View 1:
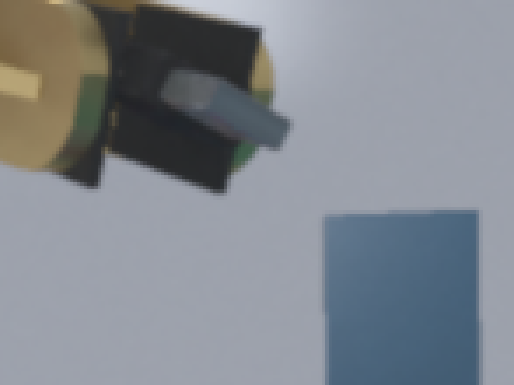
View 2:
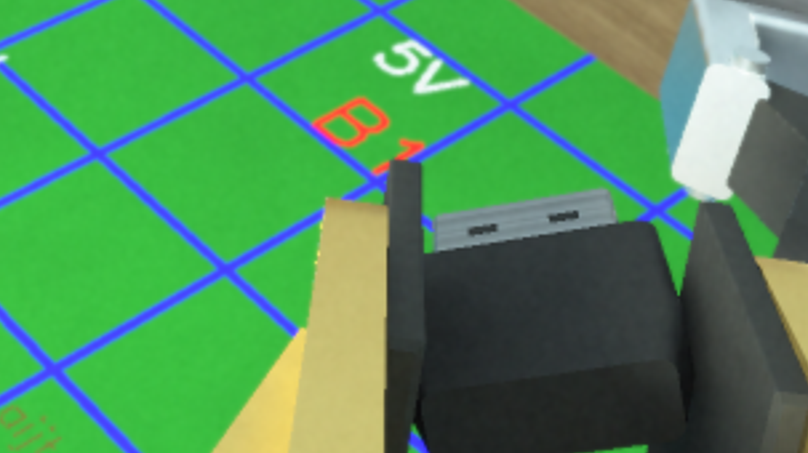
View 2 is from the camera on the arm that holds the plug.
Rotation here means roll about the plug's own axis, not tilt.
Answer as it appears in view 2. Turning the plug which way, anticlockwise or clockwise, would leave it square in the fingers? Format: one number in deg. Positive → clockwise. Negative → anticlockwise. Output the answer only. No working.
19

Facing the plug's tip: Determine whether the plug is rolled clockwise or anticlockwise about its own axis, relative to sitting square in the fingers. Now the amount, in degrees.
19° clockwise
